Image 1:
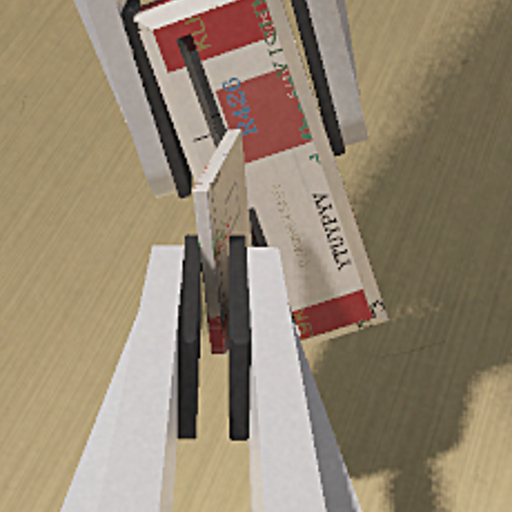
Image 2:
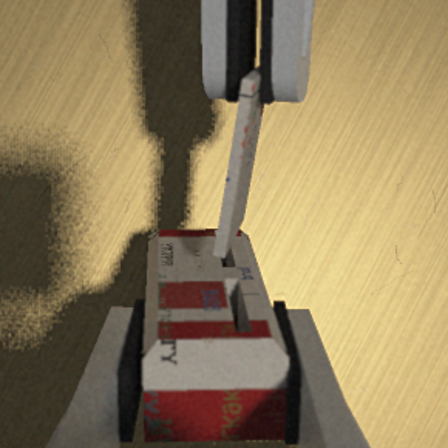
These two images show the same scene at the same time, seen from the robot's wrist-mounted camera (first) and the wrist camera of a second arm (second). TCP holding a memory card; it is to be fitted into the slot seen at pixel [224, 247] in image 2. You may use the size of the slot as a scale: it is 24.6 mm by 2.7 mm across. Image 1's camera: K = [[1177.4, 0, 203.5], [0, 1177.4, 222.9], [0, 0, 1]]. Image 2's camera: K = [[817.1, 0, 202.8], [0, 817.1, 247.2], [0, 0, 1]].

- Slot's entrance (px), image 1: [270, 274]
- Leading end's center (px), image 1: [241, 201]
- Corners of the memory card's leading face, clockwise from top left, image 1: [227, 129], [241, 128], [254, 271], [242, 271]
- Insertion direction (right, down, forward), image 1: [0.02, -0.32, 0.95]
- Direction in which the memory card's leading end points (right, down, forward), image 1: [0.17, -0.32, 0.93]
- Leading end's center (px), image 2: [229, 237]
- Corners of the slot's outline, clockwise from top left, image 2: [215, 230], [226, 230], [235, 267], [222, 267]
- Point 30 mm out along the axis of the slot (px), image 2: [227, 107]
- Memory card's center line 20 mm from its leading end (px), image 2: [246, 136]
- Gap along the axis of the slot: 8 mm
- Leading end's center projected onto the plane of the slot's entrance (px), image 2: [228, 274]
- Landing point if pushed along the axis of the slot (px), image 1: [241, 188]
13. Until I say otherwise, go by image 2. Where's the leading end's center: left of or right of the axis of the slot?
Right
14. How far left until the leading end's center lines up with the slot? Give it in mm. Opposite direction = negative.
1
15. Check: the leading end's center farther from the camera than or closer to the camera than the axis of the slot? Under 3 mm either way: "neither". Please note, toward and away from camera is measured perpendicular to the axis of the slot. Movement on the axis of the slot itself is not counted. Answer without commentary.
Closer
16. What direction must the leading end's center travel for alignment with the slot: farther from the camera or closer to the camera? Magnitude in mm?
16 mm farther
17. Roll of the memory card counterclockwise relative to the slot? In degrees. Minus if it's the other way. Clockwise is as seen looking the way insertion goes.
-14
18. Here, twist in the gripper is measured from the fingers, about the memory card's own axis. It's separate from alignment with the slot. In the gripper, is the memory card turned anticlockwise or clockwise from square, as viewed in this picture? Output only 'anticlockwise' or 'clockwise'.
anticlockwise
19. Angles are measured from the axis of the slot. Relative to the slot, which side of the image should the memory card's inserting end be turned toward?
Right
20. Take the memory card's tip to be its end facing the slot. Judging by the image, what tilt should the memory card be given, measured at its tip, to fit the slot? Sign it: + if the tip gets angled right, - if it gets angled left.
8°
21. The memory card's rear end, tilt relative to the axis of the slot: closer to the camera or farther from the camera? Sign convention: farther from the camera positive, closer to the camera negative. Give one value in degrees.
-1
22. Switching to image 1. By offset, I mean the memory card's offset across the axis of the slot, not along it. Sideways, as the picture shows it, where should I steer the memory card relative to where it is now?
Further right
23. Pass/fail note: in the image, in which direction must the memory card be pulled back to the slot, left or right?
Right
